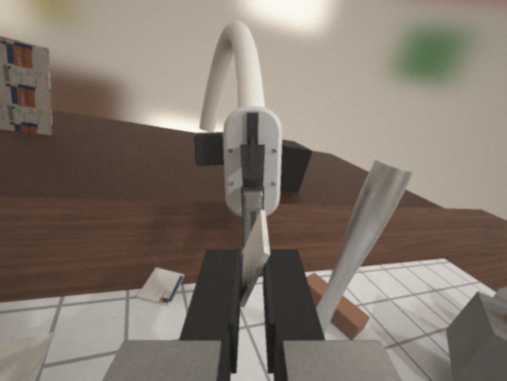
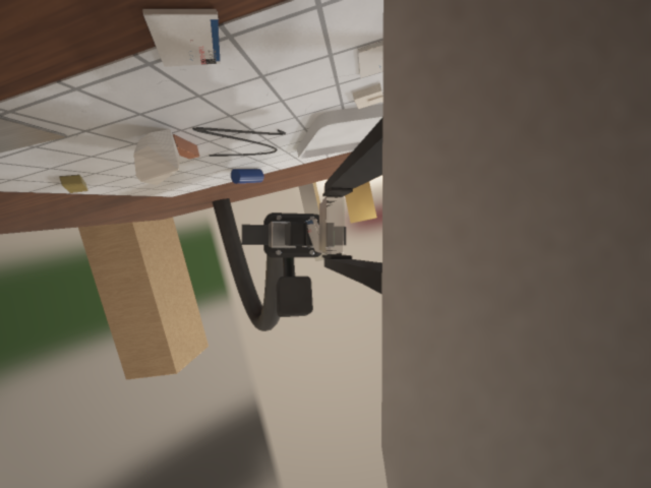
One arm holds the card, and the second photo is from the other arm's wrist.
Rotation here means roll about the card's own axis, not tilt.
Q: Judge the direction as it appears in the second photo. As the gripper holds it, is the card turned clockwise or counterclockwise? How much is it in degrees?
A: counterclockwise, 21 degrees
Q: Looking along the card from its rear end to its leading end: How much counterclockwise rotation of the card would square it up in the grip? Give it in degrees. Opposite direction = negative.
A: +21
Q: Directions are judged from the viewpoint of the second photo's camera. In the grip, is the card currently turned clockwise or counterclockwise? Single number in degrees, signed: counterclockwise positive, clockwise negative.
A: +21
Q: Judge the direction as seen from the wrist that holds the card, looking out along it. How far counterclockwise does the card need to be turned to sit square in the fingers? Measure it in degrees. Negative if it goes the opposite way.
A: +21
